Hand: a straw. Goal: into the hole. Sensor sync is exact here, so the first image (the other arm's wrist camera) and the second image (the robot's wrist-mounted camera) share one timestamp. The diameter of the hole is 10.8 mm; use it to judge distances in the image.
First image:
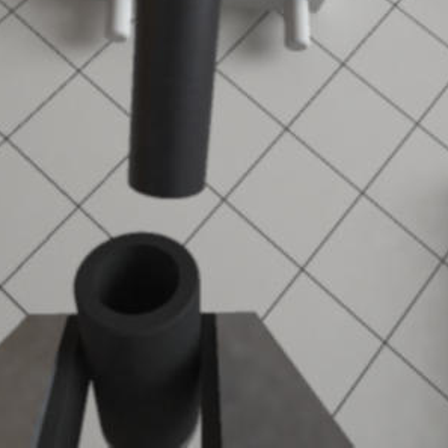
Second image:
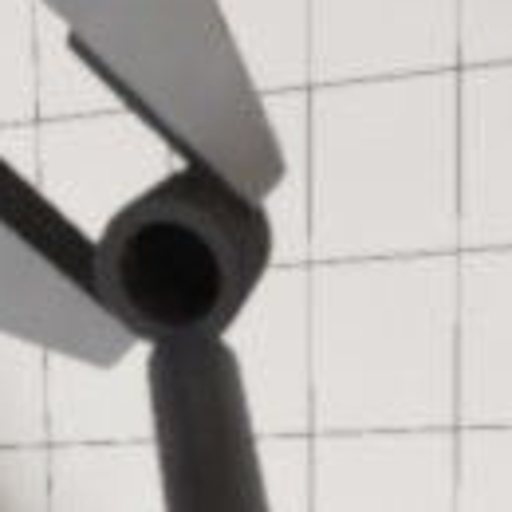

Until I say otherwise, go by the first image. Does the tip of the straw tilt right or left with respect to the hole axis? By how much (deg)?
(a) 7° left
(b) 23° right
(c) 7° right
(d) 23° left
a
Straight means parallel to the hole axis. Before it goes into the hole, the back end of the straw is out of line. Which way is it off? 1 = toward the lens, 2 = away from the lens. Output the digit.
2
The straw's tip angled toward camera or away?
toward
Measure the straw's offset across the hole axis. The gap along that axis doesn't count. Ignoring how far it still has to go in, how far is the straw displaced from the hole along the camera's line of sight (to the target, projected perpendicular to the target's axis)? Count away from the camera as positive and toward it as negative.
+7 mm
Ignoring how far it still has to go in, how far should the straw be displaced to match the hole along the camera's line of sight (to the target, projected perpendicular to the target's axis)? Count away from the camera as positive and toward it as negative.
-7 mm
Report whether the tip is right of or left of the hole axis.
right
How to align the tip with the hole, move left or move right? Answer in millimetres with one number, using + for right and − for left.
-5
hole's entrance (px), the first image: (136, 277)
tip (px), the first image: (166, 182)
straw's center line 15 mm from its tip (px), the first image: (174, 66)
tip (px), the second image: (193, 371)
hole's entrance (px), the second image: (170, 274)
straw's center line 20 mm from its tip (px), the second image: (211, 476)
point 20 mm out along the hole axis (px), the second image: (140, 306)
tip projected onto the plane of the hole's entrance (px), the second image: (204, 355)
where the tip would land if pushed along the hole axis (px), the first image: (168, 230)
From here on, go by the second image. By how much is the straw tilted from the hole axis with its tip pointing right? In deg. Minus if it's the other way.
-10
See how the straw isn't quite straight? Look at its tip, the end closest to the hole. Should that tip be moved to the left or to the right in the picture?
Right
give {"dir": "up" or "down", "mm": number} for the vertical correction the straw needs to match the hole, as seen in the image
{"dir": "up", "mm": 8}
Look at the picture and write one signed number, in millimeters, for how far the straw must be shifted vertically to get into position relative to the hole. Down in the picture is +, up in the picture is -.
-8 mm
